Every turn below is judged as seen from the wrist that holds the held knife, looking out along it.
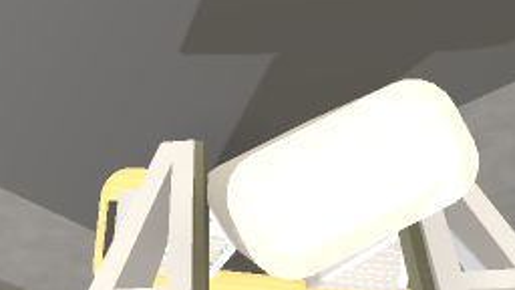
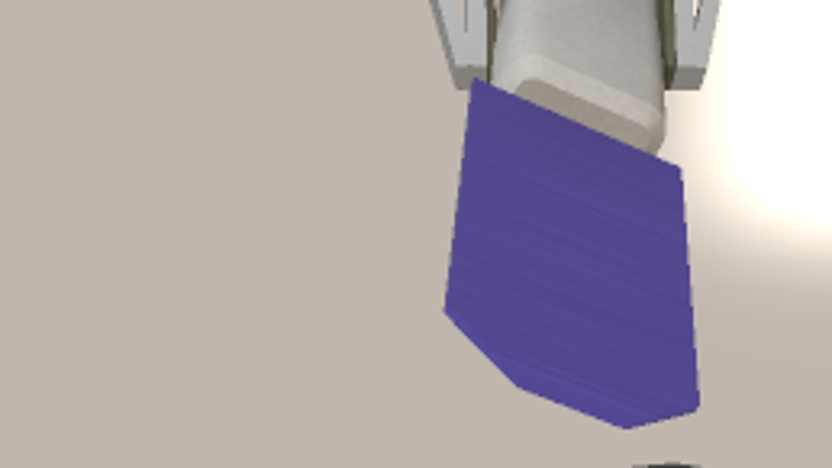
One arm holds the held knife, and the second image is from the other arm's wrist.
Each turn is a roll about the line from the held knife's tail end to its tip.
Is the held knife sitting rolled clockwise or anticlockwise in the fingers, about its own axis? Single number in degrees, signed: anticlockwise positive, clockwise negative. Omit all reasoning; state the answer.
23

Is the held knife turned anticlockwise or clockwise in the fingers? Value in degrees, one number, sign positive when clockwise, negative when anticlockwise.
-23
